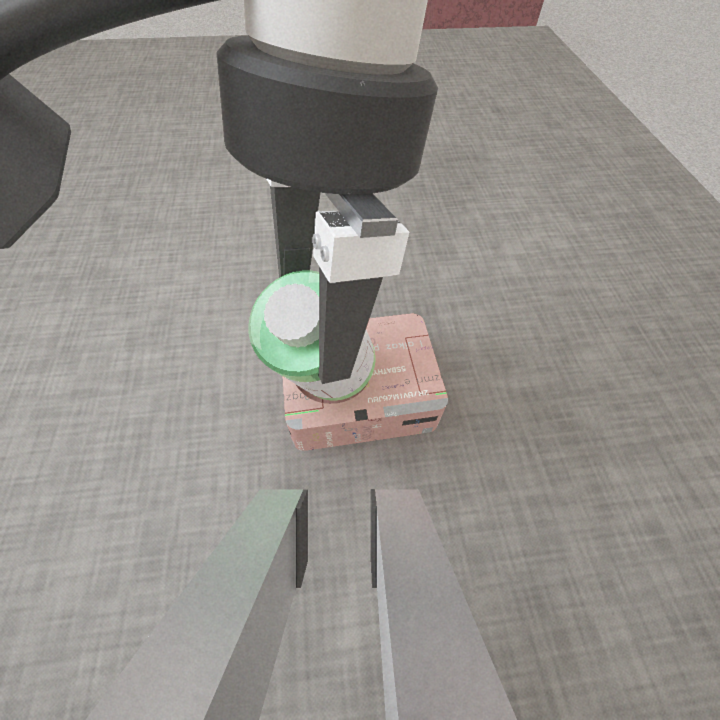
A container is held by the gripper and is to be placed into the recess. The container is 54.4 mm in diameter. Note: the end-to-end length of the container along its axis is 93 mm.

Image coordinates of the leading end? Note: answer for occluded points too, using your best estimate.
[335, 360]

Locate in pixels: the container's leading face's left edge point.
[299, 365]

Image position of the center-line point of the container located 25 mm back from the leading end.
[327, 351]

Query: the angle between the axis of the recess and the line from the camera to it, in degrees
32

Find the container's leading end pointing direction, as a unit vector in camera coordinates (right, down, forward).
[0.15, 0.24, 0.96]

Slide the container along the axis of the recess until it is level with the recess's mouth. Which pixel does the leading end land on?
[336, 369]

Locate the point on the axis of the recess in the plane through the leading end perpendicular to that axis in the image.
[331, 359]

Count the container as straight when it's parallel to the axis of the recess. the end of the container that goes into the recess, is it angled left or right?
right

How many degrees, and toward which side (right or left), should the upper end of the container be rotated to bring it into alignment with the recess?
11° to the right

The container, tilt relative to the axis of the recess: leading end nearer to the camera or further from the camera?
Further

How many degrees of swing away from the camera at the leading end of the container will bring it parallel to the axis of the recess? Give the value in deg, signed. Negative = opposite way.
-17

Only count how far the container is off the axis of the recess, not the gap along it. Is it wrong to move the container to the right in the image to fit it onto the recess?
Yes

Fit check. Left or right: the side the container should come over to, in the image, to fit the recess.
Left

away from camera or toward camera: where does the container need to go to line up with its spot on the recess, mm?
away from camera, 1.5 mm

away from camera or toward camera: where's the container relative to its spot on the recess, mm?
toward camera, 1.5 mm
